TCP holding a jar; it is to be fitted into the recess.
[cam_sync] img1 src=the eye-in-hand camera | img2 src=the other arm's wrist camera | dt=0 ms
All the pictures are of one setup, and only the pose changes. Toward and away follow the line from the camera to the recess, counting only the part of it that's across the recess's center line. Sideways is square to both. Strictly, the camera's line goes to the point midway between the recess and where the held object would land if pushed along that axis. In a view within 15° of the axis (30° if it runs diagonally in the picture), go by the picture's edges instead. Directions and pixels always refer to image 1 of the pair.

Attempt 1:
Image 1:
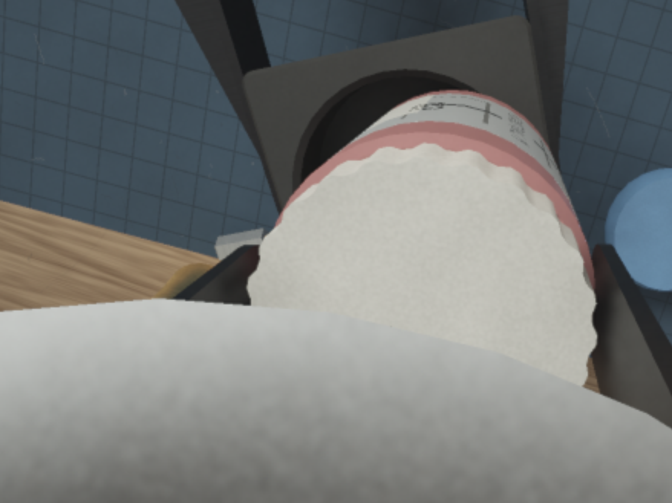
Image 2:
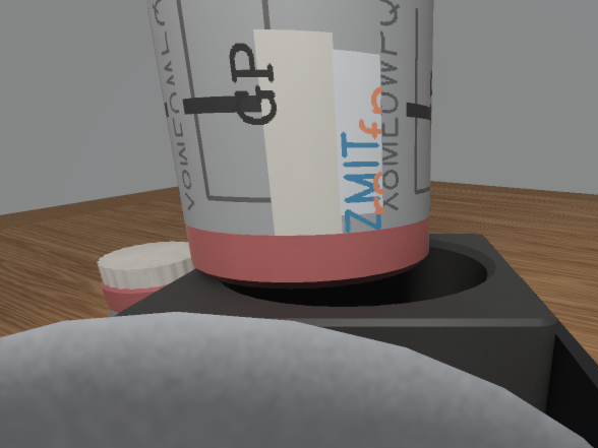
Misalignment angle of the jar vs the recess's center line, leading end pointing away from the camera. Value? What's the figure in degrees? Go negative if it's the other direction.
0.0
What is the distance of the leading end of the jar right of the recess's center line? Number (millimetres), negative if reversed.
11.9
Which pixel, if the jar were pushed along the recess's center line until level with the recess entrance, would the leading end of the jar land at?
(455, 197)

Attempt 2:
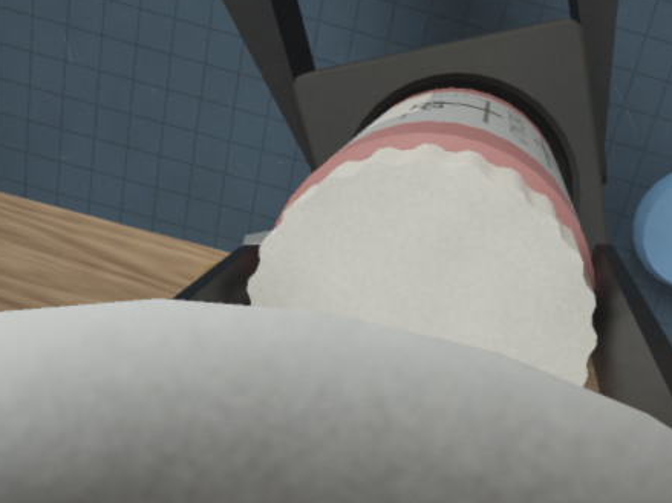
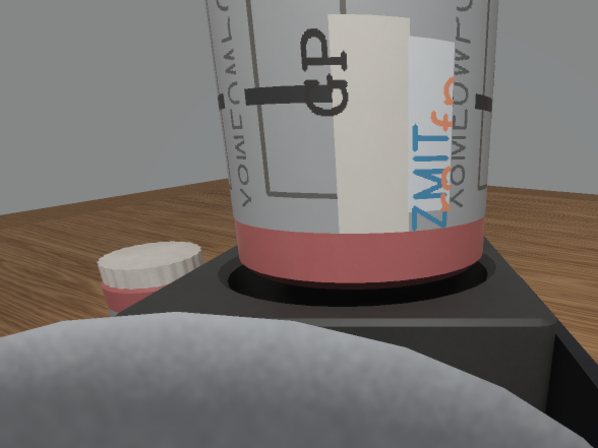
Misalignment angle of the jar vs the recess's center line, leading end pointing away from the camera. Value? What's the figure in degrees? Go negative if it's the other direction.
0.1
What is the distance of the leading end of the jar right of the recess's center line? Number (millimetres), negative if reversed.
-1.5
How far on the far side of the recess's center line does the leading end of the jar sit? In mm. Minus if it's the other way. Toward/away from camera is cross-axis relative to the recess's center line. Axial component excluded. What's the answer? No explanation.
-0.8
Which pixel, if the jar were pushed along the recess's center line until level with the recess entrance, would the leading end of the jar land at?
(455, 194)

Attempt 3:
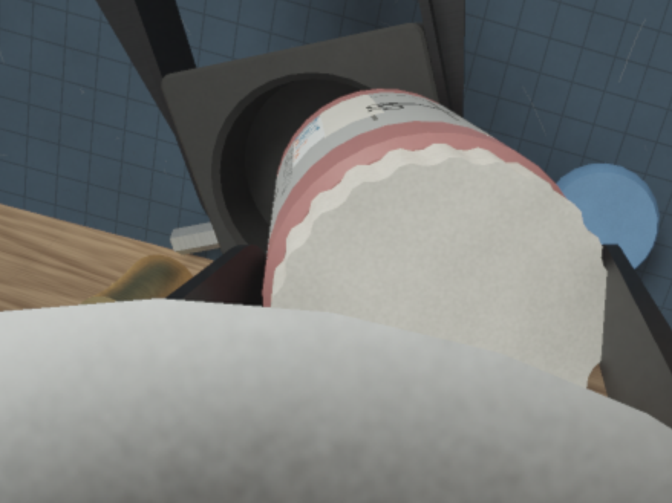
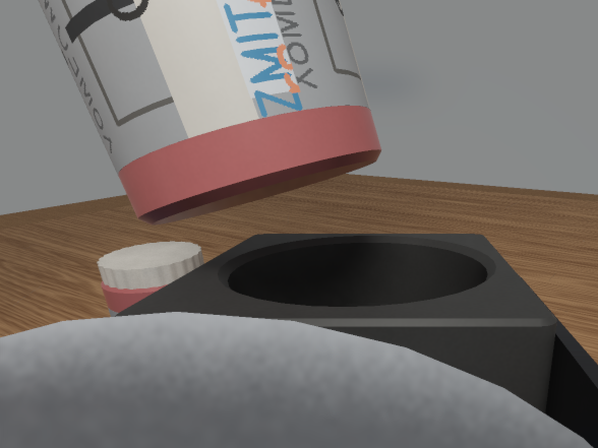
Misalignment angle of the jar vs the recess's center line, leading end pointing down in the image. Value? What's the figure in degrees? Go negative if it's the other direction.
0.0
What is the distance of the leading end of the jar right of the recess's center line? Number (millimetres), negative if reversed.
23.0
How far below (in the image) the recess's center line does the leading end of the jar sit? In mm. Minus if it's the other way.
-2.2
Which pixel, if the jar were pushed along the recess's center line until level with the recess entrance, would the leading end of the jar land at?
(395, 183)

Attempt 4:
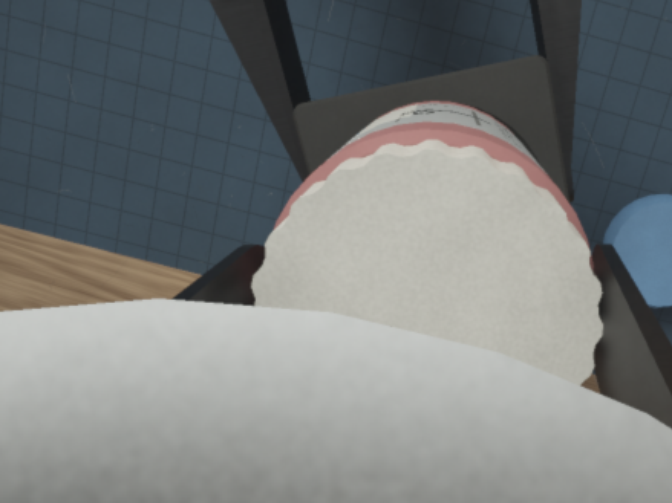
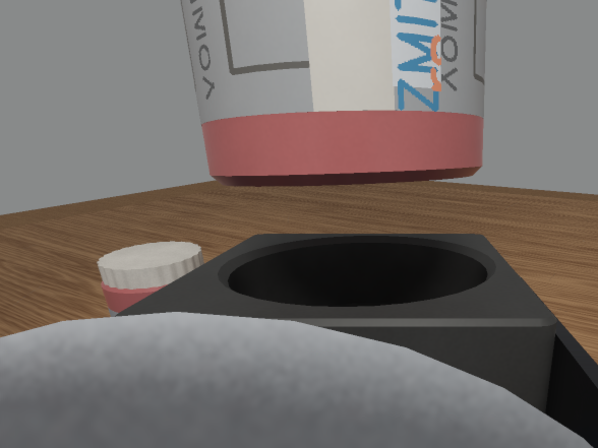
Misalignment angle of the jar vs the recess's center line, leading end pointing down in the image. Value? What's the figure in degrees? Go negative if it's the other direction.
-1.0
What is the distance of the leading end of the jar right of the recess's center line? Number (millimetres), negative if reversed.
-0.2
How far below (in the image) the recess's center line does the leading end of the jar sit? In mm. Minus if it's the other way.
-6.2
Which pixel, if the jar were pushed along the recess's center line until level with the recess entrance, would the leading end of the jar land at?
(441, 194)
